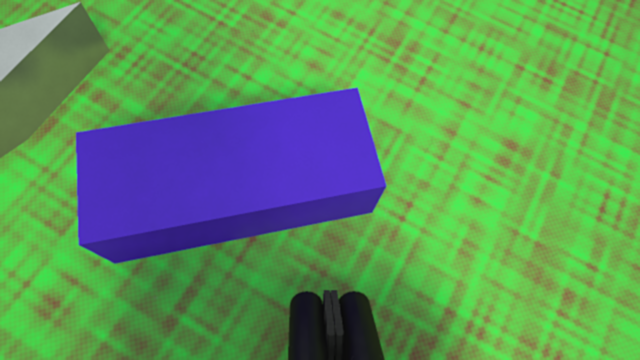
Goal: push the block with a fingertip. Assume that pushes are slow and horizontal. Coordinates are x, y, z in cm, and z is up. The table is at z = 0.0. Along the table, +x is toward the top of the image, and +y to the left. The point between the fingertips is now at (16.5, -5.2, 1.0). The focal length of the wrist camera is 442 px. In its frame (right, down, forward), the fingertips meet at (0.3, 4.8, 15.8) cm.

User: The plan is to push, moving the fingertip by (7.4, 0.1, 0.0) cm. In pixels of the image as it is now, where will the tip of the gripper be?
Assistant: (325, 130)

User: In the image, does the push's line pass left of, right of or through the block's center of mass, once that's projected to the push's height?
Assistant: Right of it

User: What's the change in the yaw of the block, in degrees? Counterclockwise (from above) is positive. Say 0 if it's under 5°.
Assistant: 39

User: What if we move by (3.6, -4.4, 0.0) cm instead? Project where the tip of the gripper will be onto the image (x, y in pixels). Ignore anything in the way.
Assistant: (439, 217)

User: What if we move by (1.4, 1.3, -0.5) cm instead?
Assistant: (294, 276)

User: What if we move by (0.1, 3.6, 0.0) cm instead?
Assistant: (228, 310)
